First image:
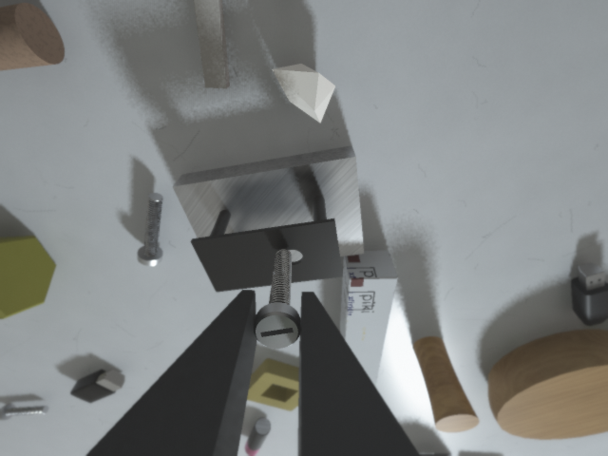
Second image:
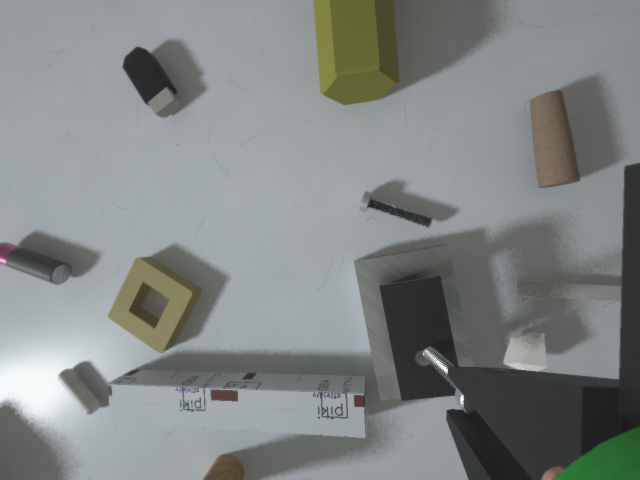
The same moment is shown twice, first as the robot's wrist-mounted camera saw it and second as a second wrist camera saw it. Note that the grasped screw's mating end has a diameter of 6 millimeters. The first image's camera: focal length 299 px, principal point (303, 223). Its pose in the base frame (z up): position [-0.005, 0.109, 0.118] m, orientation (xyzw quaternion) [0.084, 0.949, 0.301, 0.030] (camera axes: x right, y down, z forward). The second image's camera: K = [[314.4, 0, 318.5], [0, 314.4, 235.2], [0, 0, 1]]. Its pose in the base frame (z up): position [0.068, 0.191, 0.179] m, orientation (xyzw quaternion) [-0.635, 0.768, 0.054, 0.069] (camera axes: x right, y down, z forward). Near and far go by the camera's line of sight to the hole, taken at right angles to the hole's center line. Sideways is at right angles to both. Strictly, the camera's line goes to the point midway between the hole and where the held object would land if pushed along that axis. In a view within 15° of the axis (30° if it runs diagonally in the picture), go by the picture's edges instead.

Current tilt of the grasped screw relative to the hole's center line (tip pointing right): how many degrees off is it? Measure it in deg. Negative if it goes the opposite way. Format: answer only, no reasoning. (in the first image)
0
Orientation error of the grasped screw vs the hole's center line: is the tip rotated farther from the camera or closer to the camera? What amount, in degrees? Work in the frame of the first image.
13° farther
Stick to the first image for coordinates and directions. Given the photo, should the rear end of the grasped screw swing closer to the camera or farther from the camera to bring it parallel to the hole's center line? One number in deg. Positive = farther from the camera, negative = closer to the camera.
13
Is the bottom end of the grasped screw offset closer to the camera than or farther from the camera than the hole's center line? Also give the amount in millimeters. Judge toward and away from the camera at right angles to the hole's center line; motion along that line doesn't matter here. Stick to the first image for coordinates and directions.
1.9 mm closer
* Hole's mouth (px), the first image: (292, 257)
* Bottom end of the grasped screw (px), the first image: (283, 256)
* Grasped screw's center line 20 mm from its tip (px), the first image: (280, 288)
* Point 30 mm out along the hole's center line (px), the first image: (289, 328)
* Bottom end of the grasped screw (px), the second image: (429, 353)
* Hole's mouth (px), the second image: (424, 358)
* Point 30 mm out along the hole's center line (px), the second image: (437, 391)
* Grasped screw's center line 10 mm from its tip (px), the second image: (439, 362)
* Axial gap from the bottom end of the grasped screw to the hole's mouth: 1.6 mm
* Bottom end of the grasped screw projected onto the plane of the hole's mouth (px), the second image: (429, 351)
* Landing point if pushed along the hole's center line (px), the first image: (284, 253)
